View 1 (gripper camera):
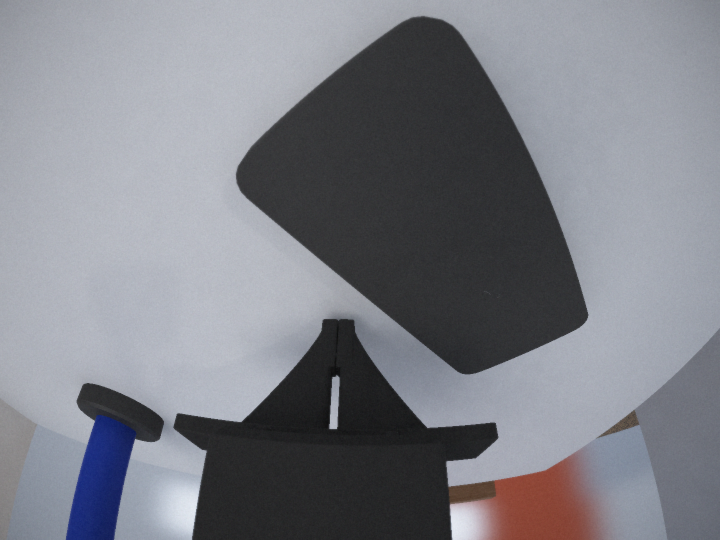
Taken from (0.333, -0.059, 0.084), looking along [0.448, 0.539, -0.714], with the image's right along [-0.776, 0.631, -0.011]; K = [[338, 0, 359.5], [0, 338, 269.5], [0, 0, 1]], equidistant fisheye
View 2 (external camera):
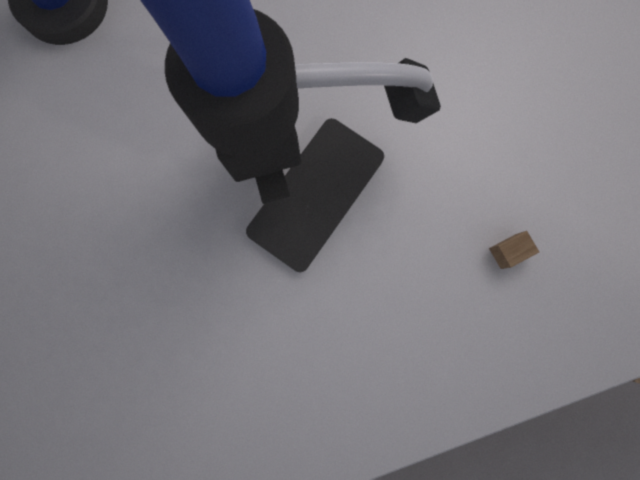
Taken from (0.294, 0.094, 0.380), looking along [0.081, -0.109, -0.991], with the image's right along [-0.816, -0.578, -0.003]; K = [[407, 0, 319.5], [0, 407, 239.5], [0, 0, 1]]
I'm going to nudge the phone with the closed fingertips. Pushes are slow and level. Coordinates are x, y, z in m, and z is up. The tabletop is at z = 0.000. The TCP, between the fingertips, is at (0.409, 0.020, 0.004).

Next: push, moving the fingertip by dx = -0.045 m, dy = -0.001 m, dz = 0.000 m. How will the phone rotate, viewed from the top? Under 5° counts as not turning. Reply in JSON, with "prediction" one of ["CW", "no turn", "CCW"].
{"prediction": "no turn"}

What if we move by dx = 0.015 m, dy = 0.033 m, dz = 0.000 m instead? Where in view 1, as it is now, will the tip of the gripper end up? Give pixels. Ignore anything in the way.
(361, 367)

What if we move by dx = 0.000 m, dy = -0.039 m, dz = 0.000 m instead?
(263, 271)

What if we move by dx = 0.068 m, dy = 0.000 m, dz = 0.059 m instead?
(221, 480)

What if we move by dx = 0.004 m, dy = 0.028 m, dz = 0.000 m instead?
(372, 357)
